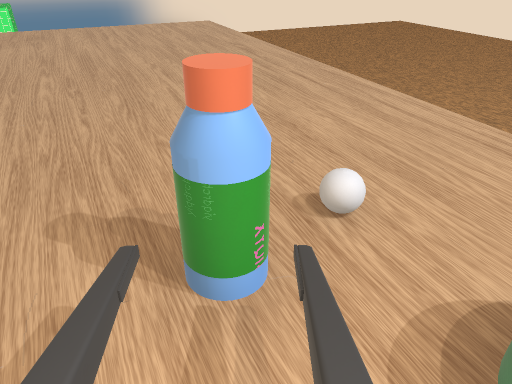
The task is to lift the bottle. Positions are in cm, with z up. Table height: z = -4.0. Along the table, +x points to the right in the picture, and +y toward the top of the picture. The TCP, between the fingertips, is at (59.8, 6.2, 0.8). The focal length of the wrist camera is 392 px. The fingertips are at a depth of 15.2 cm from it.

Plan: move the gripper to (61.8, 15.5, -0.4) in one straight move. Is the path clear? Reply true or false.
false

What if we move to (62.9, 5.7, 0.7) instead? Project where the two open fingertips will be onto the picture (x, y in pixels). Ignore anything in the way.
(218, 263) and (377, 262)

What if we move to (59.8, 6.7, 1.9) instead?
(137, 221) and (294, 220)

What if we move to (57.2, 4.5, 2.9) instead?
(34, 234) and (220, 233)
